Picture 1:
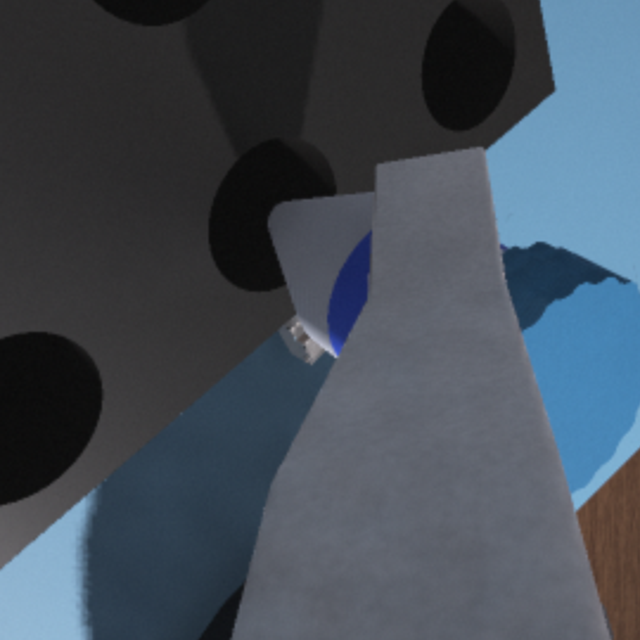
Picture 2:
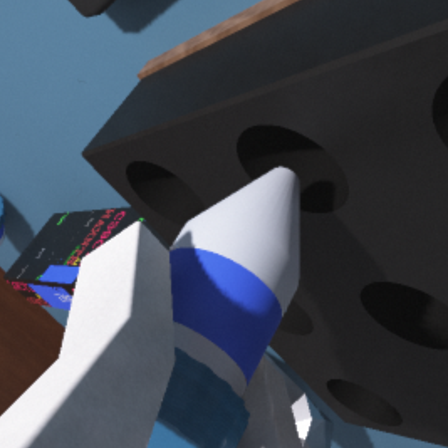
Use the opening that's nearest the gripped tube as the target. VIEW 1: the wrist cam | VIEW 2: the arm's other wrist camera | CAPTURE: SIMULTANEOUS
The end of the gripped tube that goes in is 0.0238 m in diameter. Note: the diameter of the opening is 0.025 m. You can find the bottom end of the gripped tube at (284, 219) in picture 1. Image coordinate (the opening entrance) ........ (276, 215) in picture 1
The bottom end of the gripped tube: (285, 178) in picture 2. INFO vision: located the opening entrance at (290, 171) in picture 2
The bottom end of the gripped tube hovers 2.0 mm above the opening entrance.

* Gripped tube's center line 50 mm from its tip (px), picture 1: (513, 364)
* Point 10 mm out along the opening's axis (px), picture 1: (317, 234)
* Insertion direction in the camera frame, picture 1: [-0.69, -0.29, 0.66]
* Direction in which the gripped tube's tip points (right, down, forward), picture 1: [-0.61, -0.35, 0.71]
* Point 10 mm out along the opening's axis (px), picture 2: (265, 207)
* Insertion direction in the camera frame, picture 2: [0.55, -0.77, 0.32]
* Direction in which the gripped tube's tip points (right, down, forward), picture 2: [0.49, -0.76, 0.42]
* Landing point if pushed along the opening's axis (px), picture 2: (290, 170)
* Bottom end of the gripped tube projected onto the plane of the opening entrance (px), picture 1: (276, 215)
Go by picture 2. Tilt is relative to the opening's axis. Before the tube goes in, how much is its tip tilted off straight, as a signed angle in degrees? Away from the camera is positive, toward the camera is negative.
+6°
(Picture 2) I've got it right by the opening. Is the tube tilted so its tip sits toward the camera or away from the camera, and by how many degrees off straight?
Tip away from the camera, 6°
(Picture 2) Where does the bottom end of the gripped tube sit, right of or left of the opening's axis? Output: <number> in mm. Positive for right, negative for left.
-0.1
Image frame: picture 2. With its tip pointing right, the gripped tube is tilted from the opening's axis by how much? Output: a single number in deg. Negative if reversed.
-3
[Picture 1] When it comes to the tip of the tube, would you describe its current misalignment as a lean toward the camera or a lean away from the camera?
Away
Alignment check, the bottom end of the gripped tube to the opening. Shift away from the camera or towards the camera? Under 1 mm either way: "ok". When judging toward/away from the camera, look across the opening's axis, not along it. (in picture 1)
ok
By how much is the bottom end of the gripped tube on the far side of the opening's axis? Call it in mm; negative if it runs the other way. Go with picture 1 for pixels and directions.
0.1
